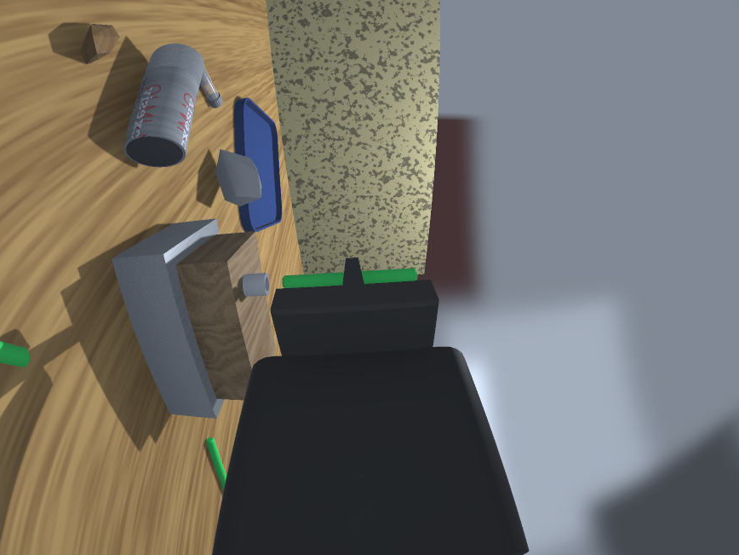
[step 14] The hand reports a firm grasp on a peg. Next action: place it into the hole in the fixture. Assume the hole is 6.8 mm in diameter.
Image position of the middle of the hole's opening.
[267, 284]
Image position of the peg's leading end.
[283, 282]
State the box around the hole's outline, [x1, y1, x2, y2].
[265, 277, 268, 291]
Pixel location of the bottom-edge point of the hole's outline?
[267, 291]
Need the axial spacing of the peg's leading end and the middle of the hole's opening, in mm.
8 mm
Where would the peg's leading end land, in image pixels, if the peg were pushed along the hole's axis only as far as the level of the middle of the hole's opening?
[266, 283]
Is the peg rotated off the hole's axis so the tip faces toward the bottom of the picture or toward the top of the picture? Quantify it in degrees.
0°
